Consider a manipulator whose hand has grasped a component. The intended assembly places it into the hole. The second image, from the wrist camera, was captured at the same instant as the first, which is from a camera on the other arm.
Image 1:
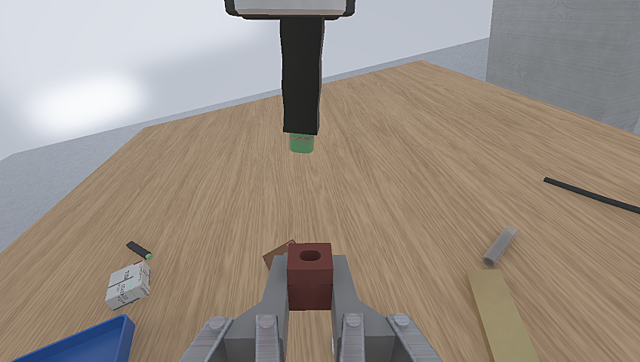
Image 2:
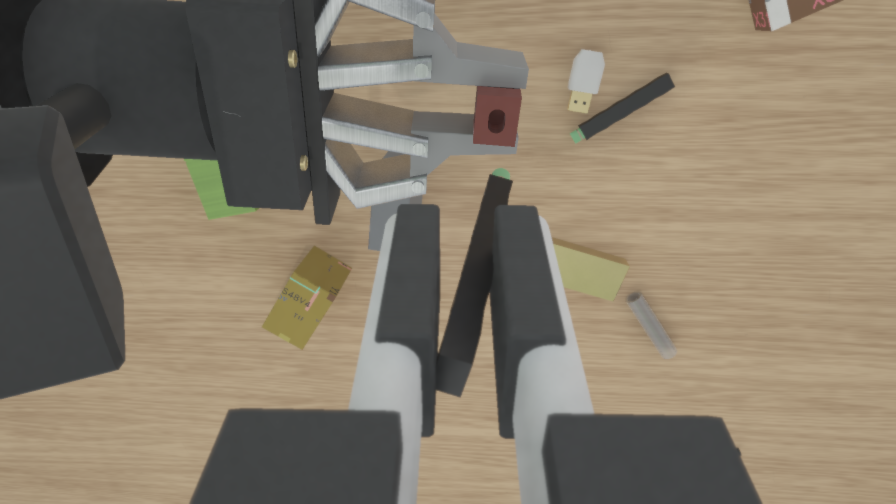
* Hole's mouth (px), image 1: x=310, y=255
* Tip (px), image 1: x=301, y=149
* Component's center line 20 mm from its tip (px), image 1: x=302, y=83
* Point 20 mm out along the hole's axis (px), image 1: x=309, y=212
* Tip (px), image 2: x=499, y=180
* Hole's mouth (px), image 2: x=496, y=121
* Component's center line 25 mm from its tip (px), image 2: x=485, y=236
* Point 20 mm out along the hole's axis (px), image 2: x=497, y=148
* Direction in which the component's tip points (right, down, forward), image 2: [0.20, -0.60, 0.78]
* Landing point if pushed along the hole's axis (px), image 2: x=496, y=114
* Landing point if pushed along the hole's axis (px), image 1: x=303, y=256
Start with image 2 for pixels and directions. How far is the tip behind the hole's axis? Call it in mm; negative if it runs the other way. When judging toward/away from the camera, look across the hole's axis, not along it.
-2
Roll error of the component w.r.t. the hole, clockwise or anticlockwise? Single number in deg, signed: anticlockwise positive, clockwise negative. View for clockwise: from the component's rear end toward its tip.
-9
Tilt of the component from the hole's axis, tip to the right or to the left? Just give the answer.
Right
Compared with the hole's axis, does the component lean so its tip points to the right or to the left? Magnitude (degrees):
8° right
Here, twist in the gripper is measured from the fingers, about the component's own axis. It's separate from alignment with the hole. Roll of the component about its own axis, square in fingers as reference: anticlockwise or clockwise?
Clockwise
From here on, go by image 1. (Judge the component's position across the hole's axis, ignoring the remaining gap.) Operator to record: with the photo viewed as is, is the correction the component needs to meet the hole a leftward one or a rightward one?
Rightward
